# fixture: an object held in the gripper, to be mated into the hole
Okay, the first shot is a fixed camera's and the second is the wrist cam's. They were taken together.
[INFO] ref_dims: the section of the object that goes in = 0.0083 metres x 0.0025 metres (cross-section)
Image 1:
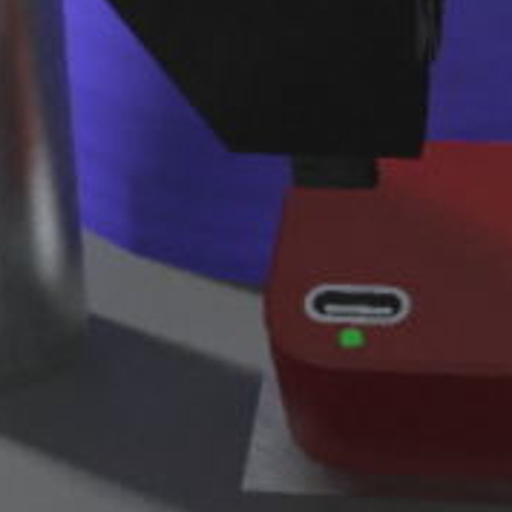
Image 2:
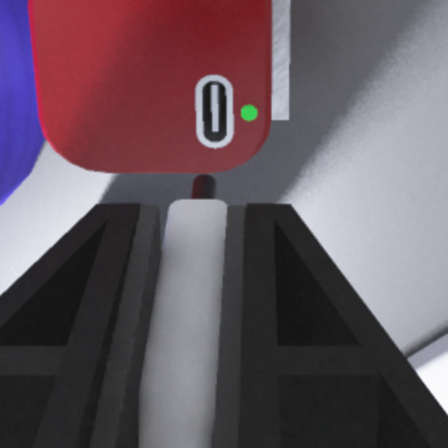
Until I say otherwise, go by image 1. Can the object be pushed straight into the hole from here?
Yes. It's lined up and straight, so guide it straight in.
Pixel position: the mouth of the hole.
(357, 304)
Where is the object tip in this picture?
(336, 180)
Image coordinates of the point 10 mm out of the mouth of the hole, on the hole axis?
(346, 239)
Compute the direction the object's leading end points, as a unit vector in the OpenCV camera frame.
[0.13, 0.68, 0.73]
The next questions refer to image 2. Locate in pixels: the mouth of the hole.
(214, 111)
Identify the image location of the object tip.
(205, 206)
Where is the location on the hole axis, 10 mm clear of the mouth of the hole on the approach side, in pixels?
(210, 158)
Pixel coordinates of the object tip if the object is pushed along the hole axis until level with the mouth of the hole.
(214, 111)
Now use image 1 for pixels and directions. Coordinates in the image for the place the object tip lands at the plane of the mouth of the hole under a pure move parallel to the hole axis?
(357, 304)
